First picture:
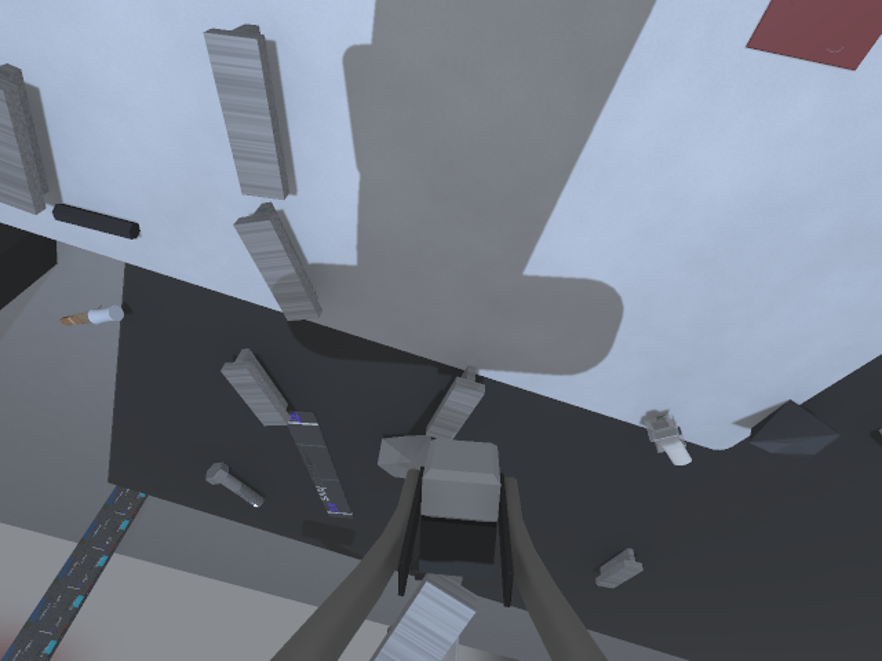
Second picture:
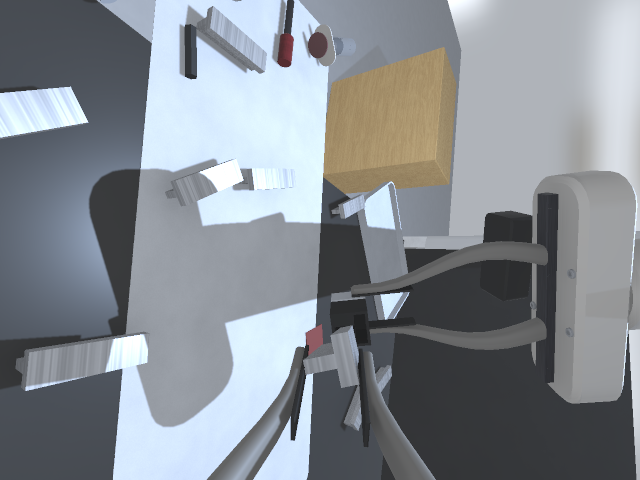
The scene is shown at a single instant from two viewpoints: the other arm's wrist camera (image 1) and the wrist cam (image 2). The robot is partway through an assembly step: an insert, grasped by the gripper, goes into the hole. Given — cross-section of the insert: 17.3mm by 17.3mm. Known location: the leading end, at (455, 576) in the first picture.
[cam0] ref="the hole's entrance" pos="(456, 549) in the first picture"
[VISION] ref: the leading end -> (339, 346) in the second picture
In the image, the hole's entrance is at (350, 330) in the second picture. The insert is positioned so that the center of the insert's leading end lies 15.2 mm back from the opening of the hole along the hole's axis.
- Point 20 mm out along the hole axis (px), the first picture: (453, 603)
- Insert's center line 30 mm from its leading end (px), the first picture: (413, 638)
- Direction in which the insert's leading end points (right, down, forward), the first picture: [0.47, -0.84, -0.26]
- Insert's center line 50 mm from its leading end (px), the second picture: (330, 360)
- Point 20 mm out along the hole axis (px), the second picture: (351, 350)
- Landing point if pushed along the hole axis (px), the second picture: (339, 331)
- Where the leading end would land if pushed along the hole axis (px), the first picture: (458, 535)

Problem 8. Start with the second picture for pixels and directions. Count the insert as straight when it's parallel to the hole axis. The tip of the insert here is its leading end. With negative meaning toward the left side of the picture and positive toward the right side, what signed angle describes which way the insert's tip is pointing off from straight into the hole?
+2.9°

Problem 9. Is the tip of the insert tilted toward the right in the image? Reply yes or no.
yes

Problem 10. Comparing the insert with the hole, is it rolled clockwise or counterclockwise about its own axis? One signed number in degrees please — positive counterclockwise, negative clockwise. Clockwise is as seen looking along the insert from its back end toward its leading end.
+6.5

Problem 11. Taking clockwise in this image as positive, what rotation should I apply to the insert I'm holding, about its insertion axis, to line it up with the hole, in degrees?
+6.5°

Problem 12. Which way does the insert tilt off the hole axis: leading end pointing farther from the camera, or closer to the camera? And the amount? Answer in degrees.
Farther, 25.5°

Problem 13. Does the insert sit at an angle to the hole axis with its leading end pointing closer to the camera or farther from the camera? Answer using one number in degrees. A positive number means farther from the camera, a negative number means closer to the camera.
+25.5

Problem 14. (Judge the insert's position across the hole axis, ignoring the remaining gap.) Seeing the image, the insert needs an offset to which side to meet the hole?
The right

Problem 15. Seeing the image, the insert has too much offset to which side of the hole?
The left

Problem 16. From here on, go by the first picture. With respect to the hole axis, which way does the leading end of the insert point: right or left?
Right

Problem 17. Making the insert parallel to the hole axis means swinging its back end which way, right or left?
Right
